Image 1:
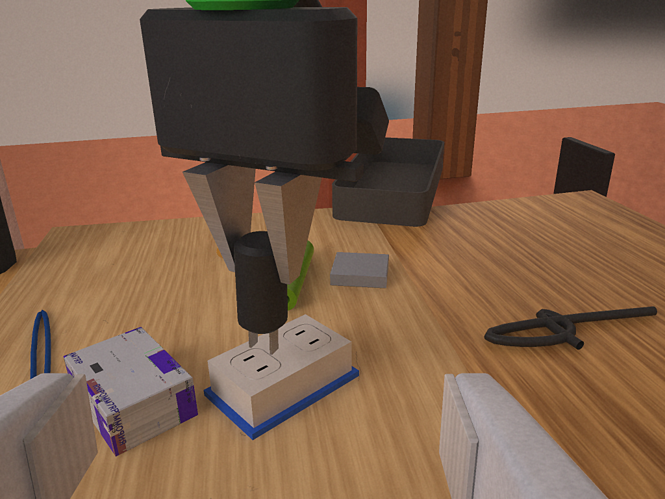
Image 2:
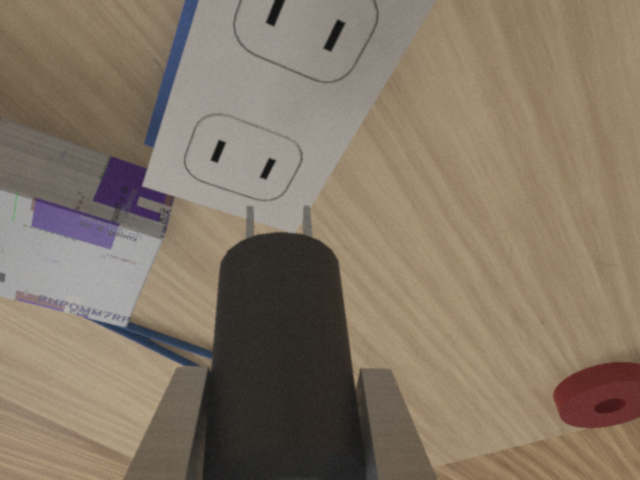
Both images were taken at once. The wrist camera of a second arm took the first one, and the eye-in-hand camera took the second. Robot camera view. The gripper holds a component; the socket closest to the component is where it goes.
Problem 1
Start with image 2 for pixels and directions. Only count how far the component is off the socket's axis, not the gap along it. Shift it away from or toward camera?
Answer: Toward
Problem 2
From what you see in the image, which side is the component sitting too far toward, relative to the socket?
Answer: The right
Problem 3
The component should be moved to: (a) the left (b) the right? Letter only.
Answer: a
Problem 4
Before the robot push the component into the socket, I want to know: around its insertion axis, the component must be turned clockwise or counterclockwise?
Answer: Clockwise
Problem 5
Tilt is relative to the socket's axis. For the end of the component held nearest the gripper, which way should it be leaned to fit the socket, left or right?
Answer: left
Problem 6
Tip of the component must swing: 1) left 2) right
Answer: 2
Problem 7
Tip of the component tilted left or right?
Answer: Left
